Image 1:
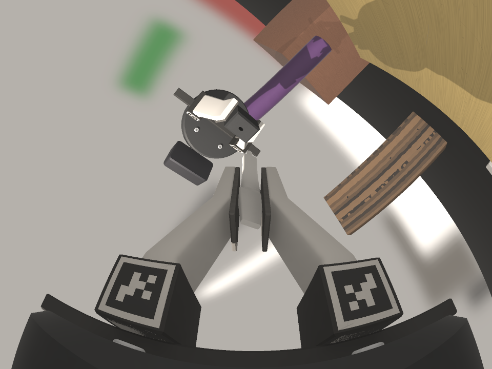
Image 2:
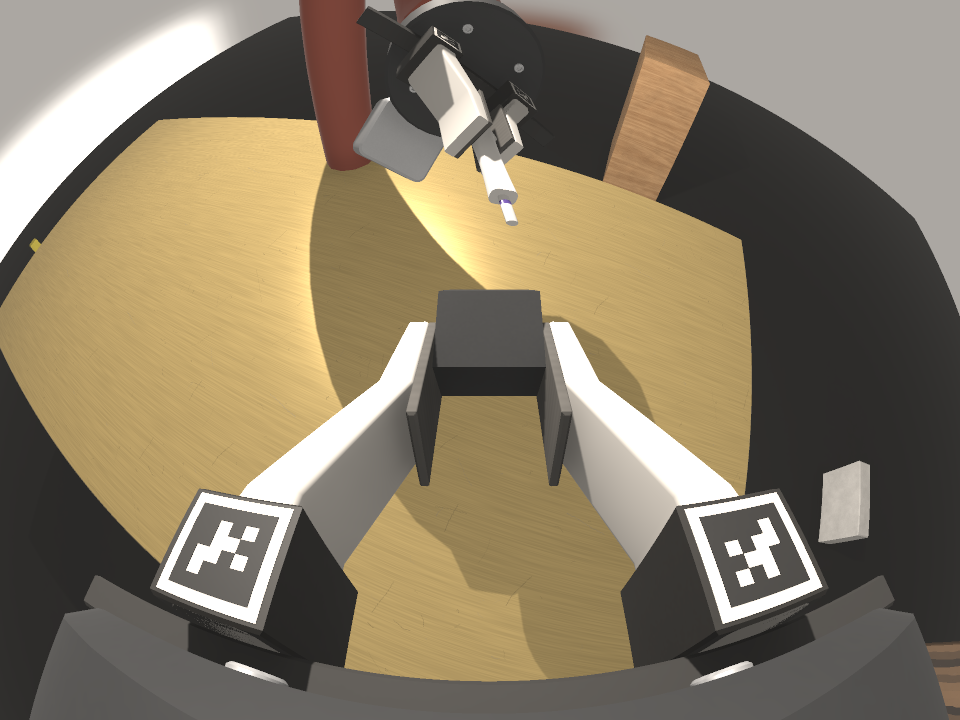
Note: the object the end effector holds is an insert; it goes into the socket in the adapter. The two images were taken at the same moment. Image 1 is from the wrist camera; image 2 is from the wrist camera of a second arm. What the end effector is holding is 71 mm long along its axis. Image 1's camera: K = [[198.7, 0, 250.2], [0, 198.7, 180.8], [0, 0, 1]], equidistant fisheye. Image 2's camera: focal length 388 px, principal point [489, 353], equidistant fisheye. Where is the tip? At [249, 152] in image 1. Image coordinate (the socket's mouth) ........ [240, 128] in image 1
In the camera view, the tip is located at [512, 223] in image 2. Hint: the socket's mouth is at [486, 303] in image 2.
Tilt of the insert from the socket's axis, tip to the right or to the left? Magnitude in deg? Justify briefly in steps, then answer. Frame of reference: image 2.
Tip at [512, 223]
50 mm back along its center line: [482, 141]
If it were straight, that would be at [506, 133]
The difference has a component of 24.0 px to the left
At about 2.72 px/mm, that's 24.0 / 2.72 = 8.8 mm
Its rear end leans asin(8.8 / 50) = 10° that way, so its tip points to the right
Answer: Right, 10°

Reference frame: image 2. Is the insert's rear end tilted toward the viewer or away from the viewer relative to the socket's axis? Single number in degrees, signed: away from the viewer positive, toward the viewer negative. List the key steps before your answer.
Tip at [512, 223]
50 mm back along its center line: [482, 141]
If it were straight, that would be at [506, 133]
The difference has a component of 6.2 px away from the viewer
At about 2.22 px/mm, that's 6.2 / 2.22 = 2.8 mm
Its rear end leans asin(2.8 / 50) = 3° that way, so its tip points toward the viewer
Answer: 3

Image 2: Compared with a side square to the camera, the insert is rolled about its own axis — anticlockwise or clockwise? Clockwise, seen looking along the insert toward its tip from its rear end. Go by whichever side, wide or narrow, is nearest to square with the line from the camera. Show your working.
Across its tip, its midline runs from [506, 222] to [518, 224]
Square to the camera, that would run from [506, 225] to [518, 221]
So it's rolled about 34° anticlockwise
Answer: Anticlockwise

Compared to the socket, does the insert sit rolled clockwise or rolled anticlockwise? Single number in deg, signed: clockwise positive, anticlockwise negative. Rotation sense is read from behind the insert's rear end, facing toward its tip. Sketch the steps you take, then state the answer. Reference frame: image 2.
Across its tip, its midline runs from [506, 222] to [518, 224]
Matched to the socket, that would run from [505, 223] to [518, 222]
So it's rolled about 18° anticlockwise
Answer: -18

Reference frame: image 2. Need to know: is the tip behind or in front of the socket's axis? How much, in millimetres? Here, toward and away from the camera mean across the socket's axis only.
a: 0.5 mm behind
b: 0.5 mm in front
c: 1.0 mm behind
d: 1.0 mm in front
d

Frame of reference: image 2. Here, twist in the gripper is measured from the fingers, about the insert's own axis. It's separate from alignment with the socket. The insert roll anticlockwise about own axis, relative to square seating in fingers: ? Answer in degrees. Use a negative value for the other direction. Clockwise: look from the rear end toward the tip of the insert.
-24
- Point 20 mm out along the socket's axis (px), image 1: [242, 140]
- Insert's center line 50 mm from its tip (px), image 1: [250, 192]
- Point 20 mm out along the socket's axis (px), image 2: [487, 242]
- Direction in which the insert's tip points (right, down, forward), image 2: [0.17, 0.85, -0.50]
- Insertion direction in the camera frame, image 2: [0.00, 0.89, -0.46]
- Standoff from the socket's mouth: 26.5 mm
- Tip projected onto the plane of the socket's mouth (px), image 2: [516, 300]
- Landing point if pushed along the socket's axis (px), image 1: [246, 135]

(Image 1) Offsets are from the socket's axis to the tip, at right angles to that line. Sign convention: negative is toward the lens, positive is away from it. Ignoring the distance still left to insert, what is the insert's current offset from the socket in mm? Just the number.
6.2

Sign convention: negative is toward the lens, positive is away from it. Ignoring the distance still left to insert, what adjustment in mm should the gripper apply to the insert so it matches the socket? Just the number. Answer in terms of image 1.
-6.2
